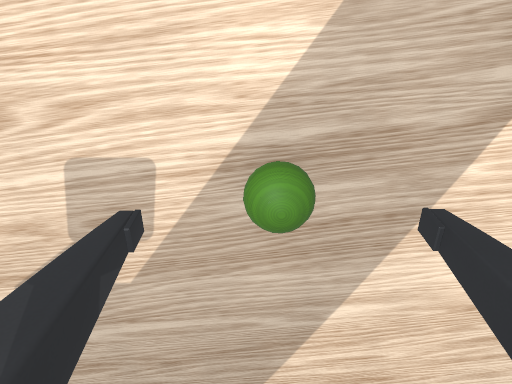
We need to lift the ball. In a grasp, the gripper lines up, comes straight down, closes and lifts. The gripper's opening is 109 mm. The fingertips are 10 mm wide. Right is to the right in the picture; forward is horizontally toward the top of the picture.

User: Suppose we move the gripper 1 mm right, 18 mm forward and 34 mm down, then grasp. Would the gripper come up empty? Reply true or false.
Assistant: true

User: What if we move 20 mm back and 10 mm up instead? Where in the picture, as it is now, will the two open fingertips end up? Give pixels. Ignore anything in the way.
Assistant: [143, 276] and [419, 274]
